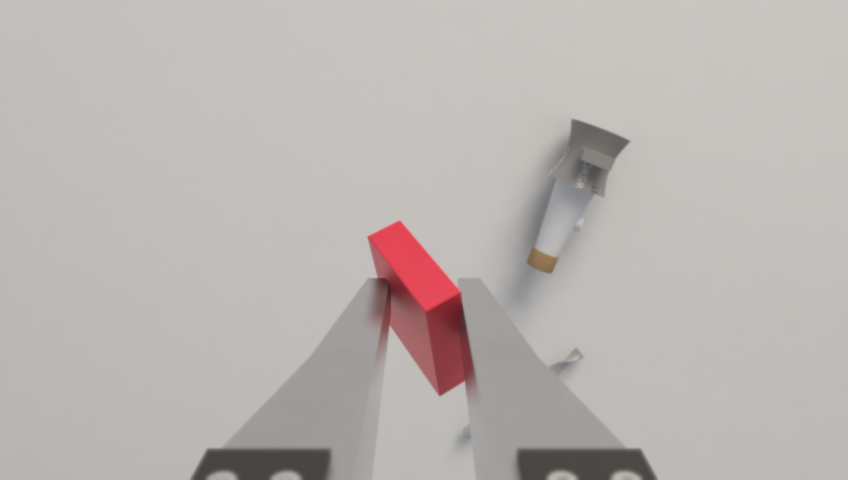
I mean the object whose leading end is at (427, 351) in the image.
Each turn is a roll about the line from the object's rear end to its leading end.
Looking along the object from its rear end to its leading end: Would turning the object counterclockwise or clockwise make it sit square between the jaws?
Clockwise
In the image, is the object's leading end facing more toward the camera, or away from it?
Away
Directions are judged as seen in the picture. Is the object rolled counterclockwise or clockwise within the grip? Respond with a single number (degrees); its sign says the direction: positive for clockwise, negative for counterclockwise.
-31
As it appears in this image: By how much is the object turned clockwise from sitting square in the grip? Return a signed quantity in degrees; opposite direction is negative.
-31
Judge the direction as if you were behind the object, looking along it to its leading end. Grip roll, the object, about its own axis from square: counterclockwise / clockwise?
Counterclockwise
